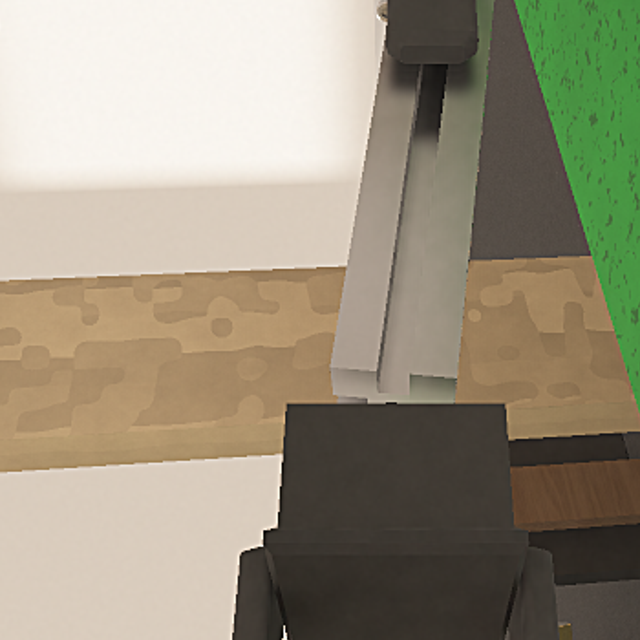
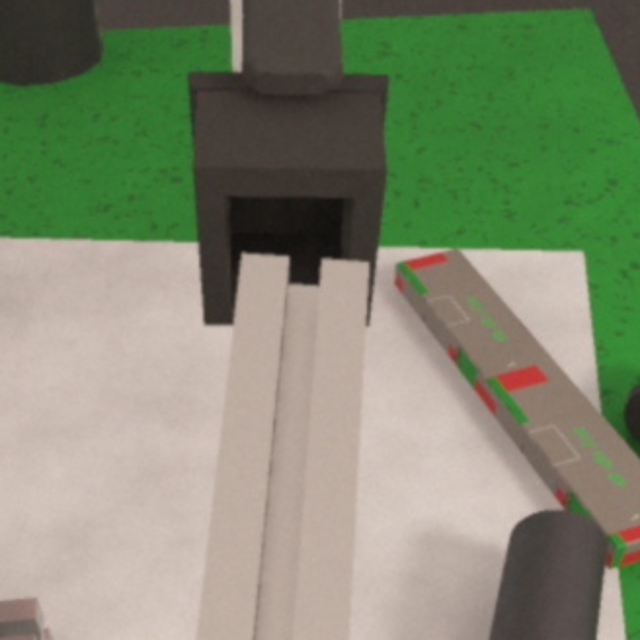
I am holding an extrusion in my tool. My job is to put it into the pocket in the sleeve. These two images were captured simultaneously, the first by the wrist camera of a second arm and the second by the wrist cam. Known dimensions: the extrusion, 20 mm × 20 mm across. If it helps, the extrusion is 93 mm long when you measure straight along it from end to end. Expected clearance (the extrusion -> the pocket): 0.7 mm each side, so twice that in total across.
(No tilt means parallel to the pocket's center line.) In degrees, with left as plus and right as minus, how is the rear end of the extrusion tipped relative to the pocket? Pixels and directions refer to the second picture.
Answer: +5°

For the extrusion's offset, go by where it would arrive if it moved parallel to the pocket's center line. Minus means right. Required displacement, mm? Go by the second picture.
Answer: 2 mm

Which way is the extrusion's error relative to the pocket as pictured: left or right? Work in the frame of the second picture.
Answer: Right

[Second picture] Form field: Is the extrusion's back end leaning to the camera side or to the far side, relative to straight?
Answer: The back end leans 6° to the far side.

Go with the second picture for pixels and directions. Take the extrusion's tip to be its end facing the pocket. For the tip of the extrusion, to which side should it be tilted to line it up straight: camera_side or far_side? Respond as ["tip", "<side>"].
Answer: ["tip", "far_side"]

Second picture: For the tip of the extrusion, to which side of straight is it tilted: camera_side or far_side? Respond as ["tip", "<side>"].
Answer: ["tip", "camera_side"]
